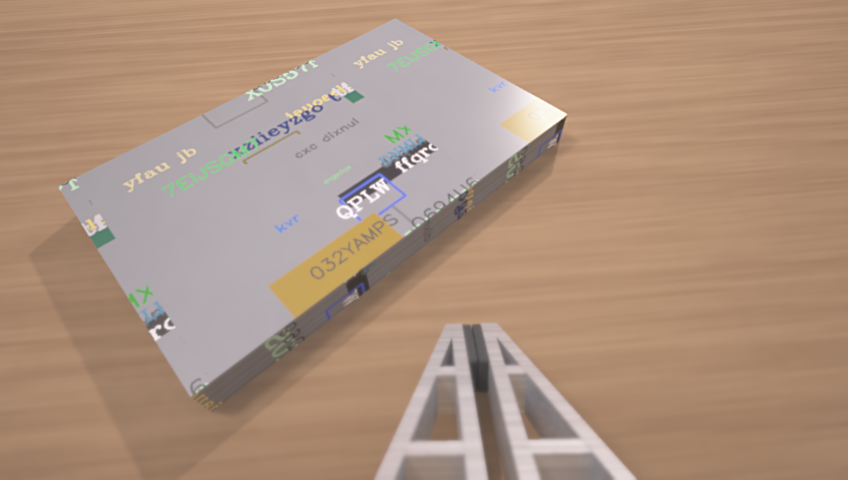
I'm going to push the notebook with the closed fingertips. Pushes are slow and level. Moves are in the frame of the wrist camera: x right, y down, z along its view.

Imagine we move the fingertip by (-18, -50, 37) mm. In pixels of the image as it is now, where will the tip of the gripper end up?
(406, 164)

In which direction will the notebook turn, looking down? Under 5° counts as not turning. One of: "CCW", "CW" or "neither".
CCW
